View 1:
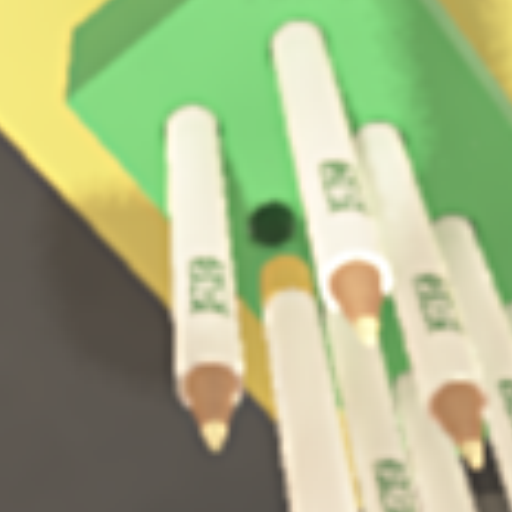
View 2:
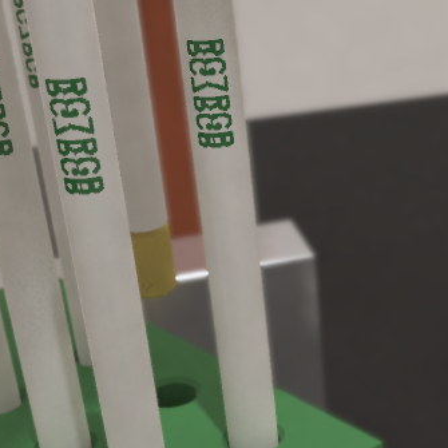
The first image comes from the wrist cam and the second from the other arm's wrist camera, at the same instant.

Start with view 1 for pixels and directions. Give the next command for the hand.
Move the gripped pen 0.6 mm left and 1.5 mm farther from the camera. Then slide it straight in.

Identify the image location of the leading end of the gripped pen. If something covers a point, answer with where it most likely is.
(284, 275)

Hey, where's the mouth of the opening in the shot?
(272, 227)

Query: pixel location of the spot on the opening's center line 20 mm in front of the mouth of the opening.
(282, 286)

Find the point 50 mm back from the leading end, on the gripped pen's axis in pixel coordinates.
(316, 462)

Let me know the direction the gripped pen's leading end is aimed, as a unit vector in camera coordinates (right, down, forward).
[-0.02, -0.58, 0.81]

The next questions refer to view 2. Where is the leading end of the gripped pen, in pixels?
(153, 290)

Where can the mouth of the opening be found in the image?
(172, 391)

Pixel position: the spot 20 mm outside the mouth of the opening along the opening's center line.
(155, 283)

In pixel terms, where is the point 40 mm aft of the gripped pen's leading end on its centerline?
(113, 34)

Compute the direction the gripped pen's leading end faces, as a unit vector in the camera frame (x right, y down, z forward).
[0.02, 0.85, 0.52]

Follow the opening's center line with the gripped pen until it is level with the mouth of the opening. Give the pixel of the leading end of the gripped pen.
(169, 396)

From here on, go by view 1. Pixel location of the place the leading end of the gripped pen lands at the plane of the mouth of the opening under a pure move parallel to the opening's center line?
(275, 218)
